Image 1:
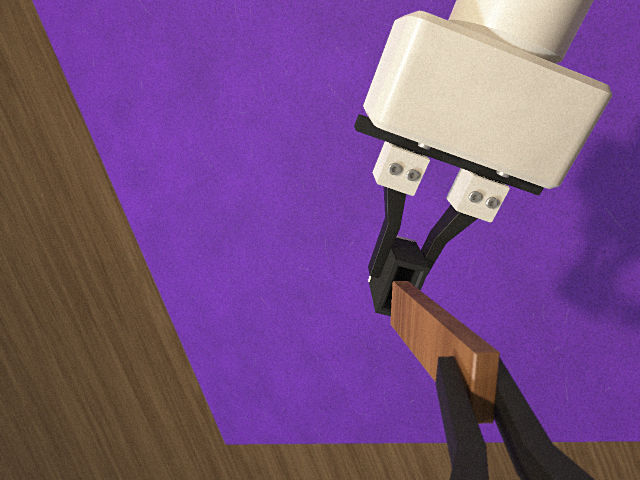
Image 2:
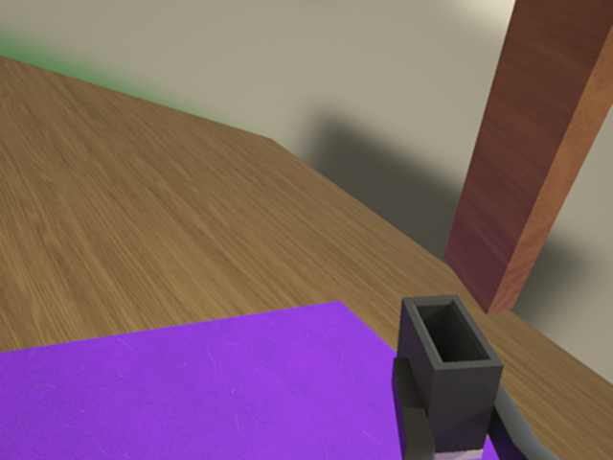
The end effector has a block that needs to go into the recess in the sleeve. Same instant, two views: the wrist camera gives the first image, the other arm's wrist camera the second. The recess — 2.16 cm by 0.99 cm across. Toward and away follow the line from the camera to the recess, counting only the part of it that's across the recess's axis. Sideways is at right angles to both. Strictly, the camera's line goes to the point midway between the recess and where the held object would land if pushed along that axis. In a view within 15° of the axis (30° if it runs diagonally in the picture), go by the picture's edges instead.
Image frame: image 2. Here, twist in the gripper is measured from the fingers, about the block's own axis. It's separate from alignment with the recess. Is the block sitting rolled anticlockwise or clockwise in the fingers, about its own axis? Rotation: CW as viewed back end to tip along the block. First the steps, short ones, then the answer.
Across its tip, its midline runs from [455, 257] to [497, 311]
Square in the fingers, that would run from [453, 258] to [499, 310]
So it's rolled about 4° clockwise
So: clockwise

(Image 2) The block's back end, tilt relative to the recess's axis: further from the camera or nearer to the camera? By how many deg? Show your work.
If it were straight, the block would be seen about 58° from end-on
It's seen about 44° from end-on
Its back end leans 58 - 44 = 14° nearer to the camera, so its tip points further from the camera
So: nearer, 14 degrees

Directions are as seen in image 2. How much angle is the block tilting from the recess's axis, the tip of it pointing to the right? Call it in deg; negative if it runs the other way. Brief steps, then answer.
Tip at [475, 283]
50 mm back along its center line: [553, 72]
If it were straight, that would be at [517, 52]
The difference has a component of 34.8 px to the right
At about 6.58 px/mm, that's 34.8 / 6.58 = 5.3 mm
Its back end leans asin(5.3 / 50) = 6° that way, so its tip points to the left
So: -6

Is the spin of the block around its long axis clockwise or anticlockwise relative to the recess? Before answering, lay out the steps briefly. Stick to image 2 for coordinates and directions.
Across its tip, its midline runs from [455, 257] to [497, 311]
Matched to the recess, that would run from [462, 256] to [489, 312]
So it's rolled about 13° anticlockwise
So: anticlockwise
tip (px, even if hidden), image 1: [399, 302]
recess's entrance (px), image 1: [402, 291]
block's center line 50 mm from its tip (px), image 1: [443, 347]
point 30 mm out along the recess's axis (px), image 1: [415, 329]
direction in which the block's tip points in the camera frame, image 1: [-0.09, -0.13, 0.99]
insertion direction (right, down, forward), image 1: [0.00, -0.38, 0.92]
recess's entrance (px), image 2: [447, 327]
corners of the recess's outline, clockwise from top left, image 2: [415, 303], [450, 301], [485, 356], [443, 359]
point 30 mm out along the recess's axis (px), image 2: [464, 219]
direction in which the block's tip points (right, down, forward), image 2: [0.02, 0.74, 0.67]
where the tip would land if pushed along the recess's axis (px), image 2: [466, 330]
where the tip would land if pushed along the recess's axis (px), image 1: [393, 286]
